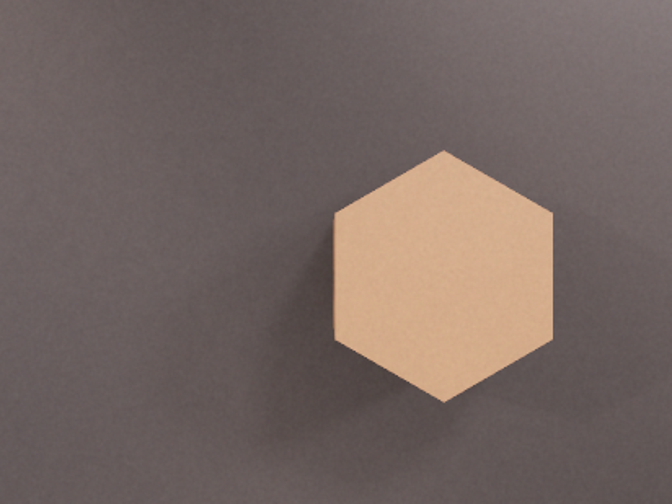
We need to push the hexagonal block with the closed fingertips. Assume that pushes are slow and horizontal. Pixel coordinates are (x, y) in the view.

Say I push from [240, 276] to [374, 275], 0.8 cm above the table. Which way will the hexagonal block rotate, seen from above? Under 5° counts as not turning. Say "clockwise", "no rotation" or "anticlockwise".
no rotation
